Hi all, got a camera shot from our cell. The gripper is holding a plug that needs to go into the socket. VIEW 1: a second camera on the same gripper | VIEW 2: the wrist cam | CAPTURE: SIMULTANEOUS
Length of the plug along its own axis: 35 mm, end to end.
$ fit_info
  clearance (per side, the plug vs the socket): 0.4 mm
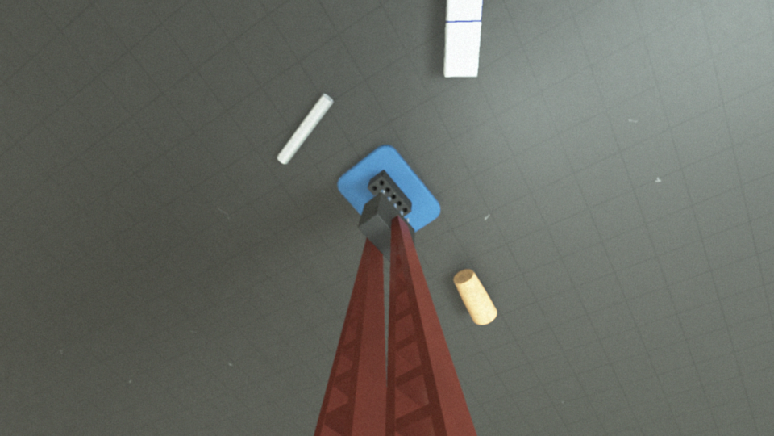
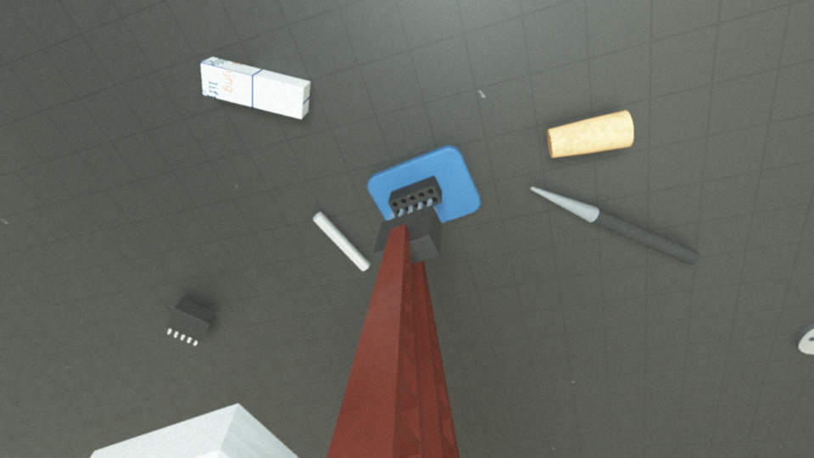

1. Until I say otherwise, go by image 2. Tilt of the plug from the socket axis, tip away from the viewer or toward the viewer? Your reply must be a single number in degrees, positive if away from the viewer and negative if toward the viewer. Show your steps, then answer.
Tip at (413, 211)
10 mm back along its center line: (411, 222)
If it were straight, that would be at (411, 222)
The difference has a component of 0.0 px toward the viewer
At about 1.75 px/mm, that's 0.0 / 1.75 = 0.0 mm
Its rear end leans asin(0.0 / 10) = 0° that way
So: 0
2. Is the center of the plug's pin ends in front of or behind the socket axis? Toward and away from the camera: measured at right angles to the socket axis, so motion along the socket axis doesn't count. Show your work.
Image 2: tip at (413, 211), socket at (414, 202)
Image 1: tip at (391, 208), socket at (389, 199)
Let g be the gap along the axis, d the offset away from image 2's camera, and s the offset to the right in image 2
s ≈ 0.1 mm
In image 2 it looks 4.5 mm out along the axis: 0.52 g + 0.85 d = 4.5
In image 1 it looks 1.5 mm across the axis (right is positive): -0.97 d + 0.24 s = 1.5
Solving: g = 11.1 mm, d = -1.5 mm
So: In front
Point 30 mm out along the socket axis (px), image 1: (385, 225)
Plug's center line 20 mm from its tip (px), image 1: (388, 226)
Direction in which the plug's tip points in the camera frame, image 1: [0.07, -0.45, 0.89]
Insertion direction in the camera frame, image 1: [0.07, -0.45, 0.89]
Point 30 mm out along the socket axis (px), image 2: (408, 236)
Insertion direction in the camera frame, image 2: [0.10, -0.57, 0.82]
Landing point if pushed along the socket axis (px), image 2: (415, 200)
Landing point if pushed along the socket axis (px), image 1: (392, 199)
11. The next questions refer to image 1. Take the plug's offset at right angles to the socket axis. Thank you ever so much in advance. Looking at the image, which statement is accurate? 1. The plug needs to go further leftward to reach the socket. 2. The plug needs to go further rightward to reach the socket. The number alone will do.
1
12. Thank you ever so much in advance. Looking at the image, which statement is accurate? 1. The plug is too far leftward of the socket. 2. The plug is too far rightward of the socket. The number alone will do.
2
